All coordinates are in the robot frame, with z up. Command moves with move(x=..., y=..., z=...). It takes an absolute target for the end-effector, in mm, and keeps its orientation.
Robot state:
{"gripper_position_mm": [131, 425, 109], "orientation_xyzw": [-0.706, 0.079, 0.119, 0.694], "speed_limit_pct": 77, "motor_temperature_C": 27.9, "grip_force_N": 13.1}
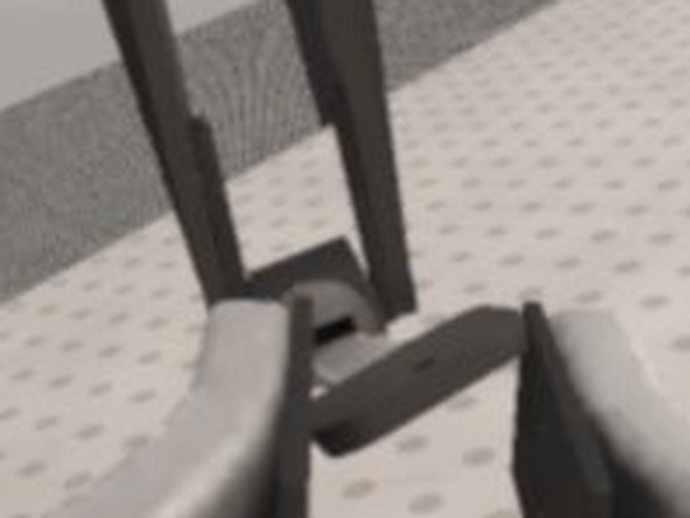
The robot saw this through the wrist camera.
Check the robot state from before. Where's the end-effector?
[131, 425, 109]
